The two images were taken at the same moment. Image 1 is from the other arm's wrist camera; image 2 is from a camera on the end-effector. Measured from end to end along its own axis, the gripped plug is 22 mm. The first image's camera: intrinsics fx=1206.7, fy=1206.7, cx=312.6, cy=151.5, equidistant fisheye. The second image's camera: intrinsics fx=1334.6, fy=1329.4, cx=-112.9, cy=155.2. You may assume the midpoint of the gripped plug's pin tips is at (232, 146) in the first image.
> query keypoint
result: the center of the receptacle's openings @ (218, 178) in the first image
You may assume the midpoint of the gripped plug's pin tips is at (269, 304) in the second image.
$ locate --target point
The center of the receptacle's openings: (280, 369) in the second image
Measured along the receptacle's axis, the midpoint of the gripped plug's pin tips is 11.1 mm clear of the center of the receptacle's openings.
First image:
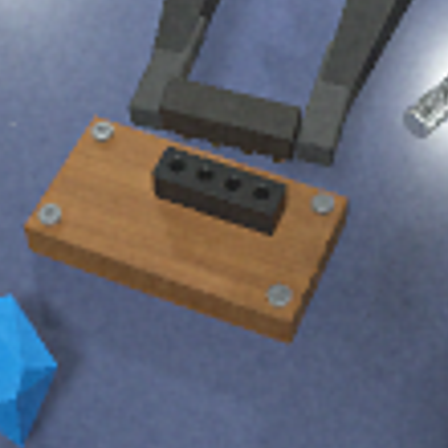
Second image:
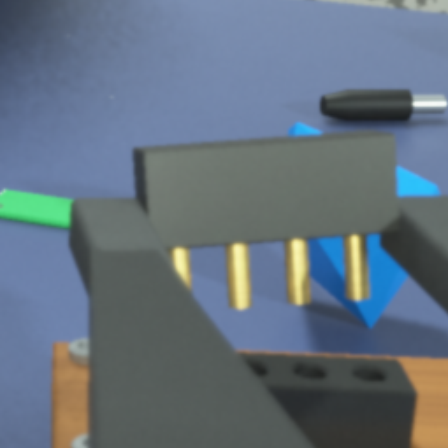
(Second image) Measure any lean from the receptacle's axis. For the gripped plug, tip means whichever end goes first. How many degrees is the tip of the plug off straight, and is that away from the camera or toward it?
12.0°, toward the camera

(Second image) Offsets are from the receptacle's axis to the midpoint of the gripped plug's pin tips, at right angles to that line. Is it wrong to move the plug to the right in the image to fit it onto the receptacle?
No

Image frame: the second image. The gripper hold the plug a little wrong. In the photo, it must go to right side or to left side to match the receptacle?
Right side

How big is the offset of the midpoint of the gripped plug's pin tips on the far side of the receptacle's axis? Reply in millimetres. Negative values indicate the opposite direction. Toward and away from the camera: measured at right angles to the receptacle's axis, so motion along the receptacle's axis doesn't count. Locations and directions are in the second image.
-3.5

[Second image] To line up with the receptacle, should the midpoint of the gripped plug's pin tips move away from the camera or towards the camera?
away

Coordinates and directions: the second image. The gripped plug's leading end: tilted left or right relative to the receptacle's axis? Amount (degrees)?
right, 7.8°

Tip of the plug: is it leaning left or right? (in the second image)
Right.

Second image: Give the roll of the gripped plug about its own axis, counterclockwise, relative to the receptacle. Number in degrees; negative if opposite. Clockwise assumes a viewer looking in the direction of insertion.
+6.9

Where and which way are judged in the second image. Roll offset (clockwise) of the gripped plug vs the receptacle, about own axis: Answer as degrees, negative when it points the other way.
-6.9
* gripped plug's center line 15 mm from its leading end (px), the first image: (230, 120)
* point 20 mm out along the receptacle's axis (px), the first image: (216, 129)
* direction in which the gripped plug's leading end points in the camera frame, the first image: [-0.03, 0.42, 0.91]
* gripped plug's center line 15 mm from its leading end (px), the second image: (263, 195)
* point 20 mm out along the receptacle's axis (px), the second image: (293, 236)
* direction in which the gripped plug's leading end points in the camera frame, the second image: [0.07, 1.00, 0.07]
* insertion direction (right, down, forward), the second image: [0.01, 0.95, 0.30]
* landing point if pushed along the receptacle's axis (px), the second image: (263, 377)
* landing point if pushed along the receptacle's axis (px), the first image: (233, 173)

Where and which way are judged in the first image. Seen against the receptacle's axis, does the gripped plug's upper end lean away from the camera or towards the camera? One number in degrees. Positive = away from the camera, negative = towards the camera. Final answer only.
-14.2

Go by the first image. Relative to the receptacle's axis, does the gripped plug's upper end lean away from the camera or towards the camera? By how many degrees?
towards, 14.2°
